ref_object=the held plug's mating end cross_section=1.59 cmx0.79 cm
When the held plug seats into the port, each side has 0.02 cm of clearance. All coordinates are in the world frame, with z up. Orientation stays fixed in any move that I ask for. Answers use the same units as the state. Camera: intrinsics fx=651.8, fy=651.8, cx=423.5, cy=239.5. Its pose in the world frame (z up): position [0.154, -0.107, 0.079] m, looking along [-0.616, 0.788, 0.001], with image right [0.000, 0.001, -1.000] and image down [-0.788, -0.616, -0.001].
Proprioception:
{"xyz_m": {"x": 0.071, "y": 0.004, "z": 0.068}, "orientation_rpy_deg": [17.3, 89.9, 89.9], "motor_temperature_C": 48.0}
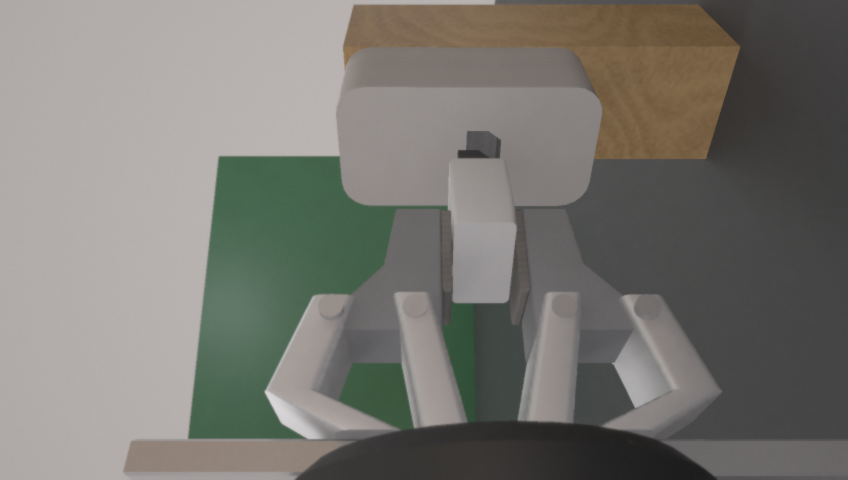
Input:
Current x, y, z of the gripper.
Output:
{"x": 0.071, "y": 0.004, "z": 0.068}
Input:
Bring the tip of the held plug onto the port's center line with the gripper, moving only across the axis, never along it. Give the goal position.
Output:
{"x": 0.073, "y": 0.004, "z": 0.066}
